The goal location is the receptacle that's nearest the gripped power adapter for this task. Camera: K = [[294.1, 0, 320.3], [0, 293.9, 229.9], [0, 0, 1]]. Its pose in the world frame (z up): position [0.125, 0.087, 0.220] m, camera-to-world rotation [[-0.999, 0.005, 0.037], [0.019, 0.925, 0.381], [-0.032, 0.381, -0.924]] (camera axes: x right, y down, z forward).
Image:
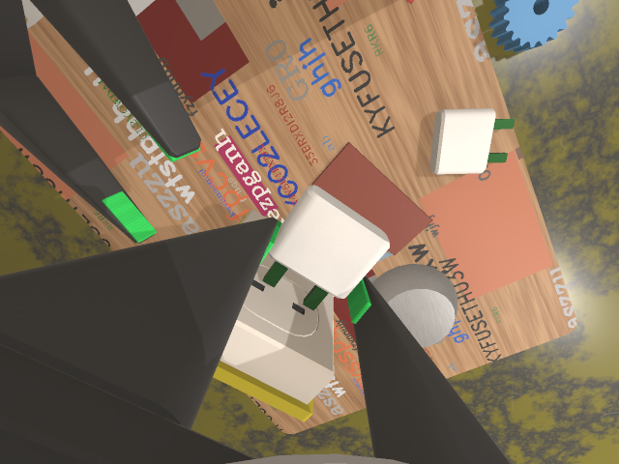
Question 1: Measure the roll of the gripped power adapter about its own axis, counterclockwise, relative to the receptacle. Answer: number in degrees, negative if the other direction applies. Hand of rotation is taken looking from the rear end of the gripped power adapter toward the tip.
0
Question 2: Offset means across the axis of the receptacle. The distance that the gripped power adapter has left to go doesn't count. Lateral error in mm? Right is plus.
2.9 mm
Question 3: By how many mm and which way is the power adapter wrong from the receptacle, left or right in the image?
2.9 mm right
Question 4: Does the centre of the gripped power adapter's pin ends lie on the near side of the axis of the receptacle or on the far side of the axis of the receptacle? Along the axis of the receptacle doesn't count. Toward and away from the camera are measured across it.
far side
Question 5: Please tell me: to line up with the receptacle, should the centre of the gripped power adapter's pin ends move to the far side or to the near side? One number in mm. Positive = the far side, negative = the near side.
-4.1
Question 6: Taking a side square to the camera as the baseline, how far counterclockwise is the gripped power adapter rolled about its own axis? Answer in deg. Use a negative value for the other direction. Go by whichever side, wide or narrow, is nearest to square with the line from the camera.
14
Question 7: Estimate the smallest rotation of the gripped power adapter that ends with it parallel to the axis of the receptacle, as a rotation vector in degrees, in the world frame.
[0, 0, 0]
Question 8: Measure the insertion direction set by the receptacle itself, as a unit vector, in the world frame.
[0.58, 0.81, 0.00]
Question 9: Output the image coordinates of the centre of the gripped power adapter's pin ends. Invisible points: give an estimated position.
(288, 294)
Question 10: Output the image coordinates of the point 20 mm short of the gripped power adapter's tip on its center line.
(312, 263)
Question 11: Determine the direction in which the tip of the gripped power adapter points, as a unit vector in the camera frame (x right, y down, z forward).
[-0.57, 0.75, 0.33]
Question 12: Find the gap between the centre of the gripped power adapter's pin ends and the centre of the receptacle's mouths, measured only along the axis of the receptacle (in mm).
1.9 mm
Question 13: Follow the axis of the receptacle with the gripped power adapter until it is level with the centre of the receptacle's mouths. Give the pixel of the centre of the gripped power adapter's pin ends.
(286, 297)
